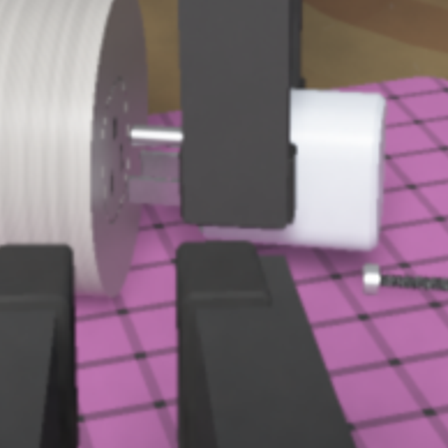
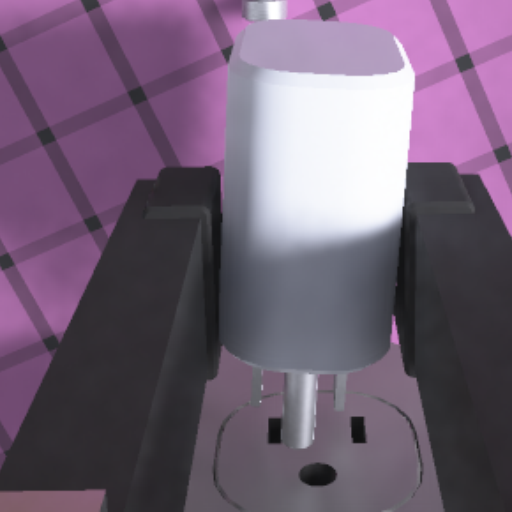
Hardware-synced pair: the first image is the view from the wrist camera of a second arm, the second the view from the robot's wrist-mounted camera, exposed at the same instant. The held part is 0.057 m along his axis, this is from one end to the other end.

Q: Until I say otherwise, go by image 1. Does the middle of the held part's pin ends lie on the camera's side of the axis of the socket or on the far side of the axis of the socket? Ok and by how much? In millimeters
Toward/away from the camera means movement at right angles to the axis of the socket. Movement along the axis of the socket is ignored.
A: 4 mm to the far side
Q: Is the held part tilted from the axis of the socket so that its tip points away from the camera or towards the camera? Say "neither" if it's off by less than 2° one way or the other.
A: Away
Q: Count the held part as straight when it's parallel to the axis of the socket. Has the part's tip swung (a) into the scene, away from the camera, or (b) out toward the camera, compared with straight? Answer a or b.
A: a
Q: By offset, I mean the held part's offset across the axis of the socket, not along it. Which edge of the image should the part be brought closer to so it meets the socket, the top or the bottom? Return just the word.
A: top
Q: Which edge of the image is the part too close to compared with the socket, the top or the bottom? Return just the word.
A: bottom
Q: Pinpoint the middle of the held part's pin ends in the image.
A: (133, 156)
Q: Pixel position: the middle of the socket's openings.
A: (116, 150)
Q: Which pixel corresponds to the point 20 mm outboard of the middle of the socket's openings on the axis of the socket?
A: (201, 154)
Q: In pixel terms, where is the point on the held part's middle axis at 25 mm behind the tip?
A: (238, 163)
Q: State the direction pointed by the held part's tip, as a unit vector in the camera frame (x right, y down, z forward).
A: [-0.96, -0.06, 0.26]
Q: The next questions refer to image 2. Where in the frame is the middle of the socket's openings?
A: (317, 449)
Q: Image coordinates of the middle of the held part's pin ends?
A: (297, 417)
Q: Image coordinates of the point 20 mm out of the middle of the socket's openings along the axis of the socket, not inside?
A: (315, 327)
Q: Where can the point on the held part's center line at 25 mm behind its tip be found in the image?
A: (306, 265)
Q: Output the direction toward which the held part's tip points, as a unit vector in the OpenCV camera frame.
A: [-0.05, 0.96, 0.27]
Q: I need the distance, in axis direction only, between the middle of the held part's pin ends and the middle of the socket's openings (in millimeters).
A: 3
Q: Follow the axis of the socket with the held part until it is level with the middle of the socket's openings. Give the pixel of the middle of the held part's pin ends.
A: (297, 438)
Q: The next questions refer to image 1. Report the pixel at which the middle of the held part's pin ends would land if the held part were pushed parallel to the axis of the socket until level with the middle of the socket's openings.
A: (118, 156)
